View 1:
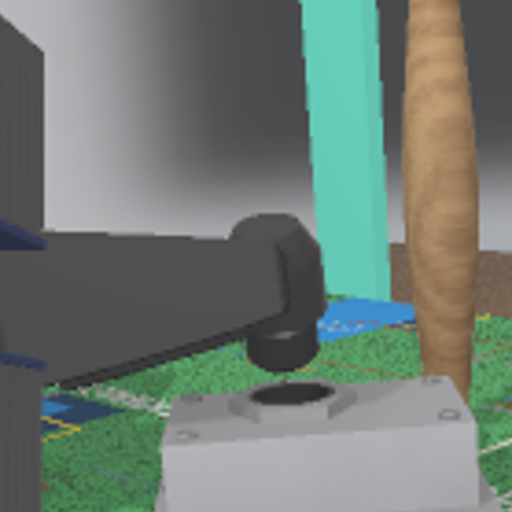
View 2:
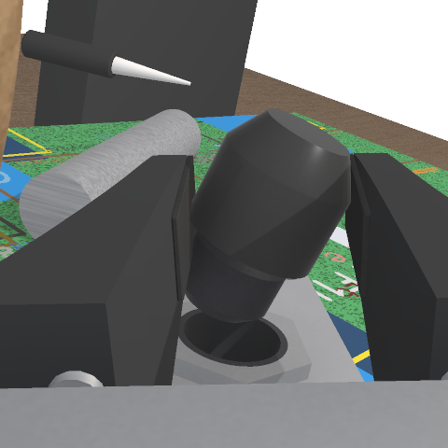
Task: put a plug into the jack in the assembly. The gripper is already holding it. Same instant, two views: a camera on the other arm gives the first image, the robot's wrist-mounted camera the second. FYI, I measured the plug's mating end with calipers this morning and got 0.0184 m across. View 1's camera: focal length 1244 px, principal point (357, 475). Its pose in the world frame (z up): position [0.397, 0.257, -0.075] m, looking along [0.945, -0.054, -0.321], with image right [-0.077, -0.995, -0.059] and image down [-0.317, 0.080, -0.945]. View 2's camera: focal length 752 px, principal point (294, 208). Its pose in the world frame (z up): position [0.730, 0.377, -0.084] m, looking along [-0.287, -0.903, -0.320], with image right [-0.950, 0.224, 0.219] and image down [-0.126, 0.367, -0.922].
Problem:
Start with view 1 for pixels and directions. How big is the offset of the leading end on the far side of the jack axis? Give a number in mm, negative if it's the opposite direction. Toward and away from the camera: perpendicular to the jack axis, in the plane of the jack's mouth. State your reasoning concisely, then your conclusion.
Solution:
View 1: leading end at (284, 360), jack at (291, 393)
View 2: leading end at (215, 301), jack at (232, 334)
Let g be the gap along the axis, d the offset away from view 1's camera, and s the offset to the right in view 1
s ≈ -1.1 mm
In view 1 it looks 8.4 mm out along the axis: 0.97 g + 0.26 d = 8.4
In view 2 it looks -4.4 mm across the axis (right is positive): -0.97 d - 0.25 s = -4.4
Solving: g = 7.4 mm, d = 4.8 mm
=> 4.8
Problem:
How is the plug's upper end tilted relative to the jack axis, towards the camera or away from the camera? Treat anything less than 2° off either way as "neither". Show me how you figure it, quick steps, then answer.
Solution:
If it were straight, the plug would be seen about 77° from end-on
It's seen about 62° from end-on
Its upper end leans 77 - 62 = 15° towards the camera, so its leading end points away from the camera
=> Towards
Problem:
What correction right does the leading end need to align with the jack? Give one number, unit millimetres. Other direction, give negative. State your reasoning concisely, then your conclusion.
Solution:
Leading end at (284, 360), jack at (291, 393)
Gap along the axis ≈ 7.4 mm
Pushed straight in, it lands at (286, 389)
Its miss has a component of 4.5 px left
Scale that way ≈ 3.99 px/mm
Offset = 4.5 / 3.99 = 1.1 mm
=> 1.1
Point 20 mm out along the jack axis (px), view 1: (285, 314)
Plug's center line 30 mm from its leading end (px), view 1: (269, 250)
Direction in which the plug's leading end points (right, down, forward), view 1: [0.09, 0.82, 0.56]
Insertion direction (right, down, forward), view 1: [0.06, 0.95, 0.32]
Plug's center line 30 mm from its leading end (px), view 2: (292, 161)
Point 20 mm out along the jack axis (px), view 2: (253, 239)
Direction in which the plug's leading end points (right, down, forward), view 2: [-0.47, 0.84, 0.28]
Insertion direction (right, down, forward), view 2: [-0.22, 0.92, 0.32]
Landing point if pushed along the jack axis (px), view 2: (208, 335)
